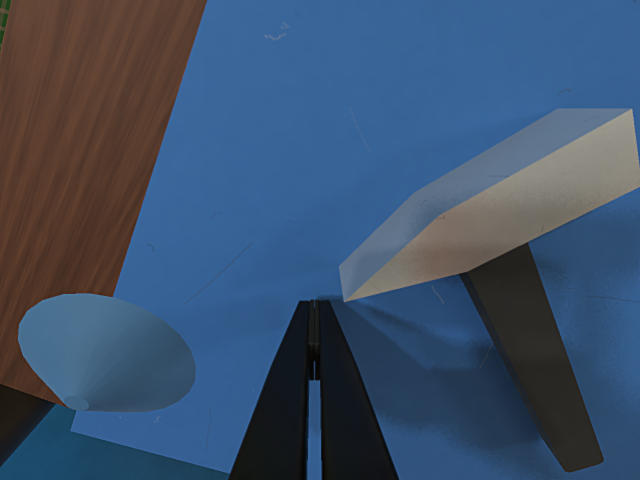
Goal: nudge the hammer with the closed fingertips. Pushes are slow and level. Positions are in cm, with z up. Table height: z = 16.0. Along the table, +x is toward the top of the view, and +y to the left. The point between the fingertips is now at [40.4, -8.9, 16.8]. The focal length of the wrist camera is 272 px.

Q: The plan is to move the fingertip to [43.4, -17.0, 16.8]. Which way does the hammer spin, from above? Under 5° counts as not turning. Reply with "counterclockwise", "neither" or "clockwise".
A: counterclockwise
